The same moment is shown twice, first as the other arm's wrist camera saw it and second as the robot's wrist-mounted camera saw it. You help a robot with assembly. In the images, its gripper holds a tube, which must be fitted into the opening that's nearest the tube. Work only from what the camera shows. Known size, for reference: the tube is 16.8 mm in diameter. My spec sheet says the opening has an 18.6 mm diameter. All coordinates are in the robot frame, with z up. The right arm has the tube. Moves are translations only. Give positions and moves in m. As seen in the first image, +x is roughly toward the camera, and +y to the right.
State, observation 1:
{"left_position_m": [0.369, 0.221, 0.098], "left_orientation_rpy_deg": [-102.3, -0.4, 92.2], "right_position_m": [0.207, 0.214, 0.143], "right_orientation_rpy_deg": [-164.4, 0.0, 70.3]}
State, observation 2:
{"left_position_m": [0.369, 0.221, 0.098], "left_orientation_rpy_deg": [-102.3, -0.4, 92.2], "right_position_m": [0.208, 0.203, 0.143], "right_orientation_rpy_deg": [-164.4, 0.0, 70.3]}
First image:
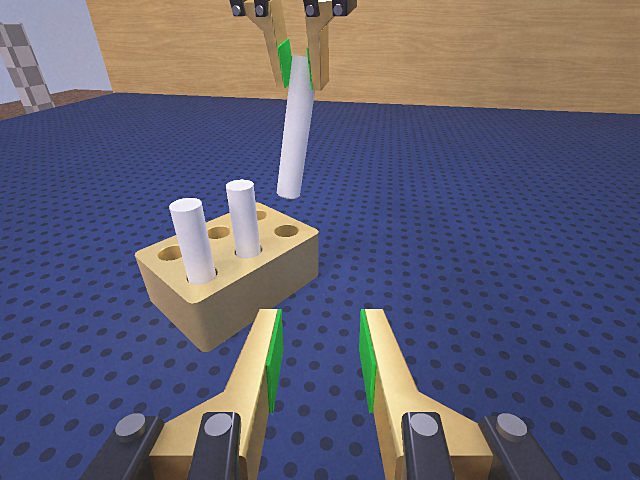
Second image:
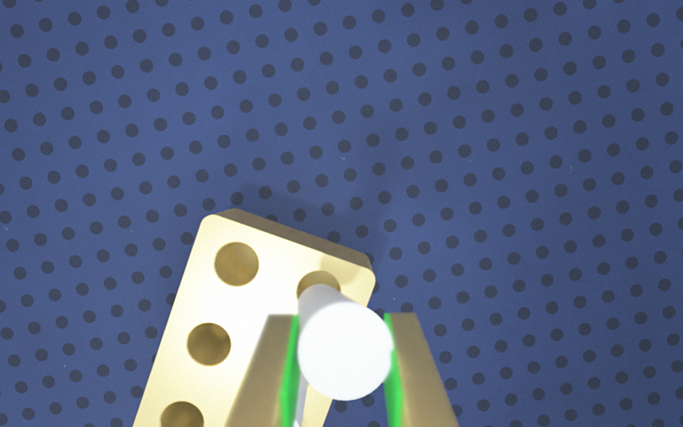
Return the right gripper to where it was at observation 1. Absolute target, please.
[0.207, 0.214, 0.143]
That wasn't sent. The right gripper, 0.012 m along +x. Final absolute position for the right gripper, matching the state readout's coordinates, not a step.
[0.220, 0.203, 0.143]
